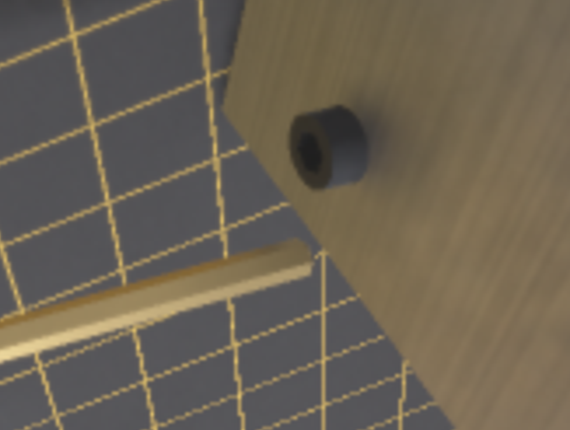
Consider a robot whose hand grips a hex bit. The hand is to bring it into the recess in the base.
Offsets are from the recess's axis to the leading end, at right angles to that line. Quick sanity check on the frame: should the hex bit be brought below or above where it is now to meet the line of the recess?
Above
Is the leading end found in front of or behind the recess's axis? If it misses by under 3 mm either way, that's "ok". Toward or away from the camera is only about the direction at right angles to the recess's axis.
ok
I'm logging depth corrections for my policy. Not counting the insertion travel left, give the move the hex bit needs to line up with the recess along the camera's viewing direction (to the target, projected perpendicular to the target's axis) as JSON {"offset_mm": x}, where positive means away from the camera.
{"offset_mm": -2.4}
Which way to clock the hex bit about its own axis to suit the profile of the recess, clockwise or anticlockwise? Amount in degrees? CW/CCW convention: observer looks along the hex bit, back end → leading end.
Can't tell exactly from this view: probably between 17° clockwise and 24° anticlockwise. A closer look or another angle would help.
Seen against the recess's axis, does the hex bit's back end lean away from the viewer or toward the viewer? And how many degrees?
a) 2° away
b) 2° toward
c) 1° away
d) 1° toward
a
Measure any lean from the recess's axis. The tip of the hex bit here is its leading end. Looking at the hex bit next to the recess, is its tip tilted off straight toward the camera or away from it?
Its tip is tilted off toward the camera.
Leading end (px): (304,255)
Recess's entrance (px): (310,152)
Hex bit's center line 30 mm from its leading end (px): (69,321)
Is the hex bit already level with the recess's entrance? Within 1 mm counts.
No
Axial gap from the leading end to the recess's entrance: 2.9 mm
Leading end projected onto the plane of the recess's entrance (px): (326,250)
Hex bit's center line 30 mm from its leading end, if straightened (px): (69,313)
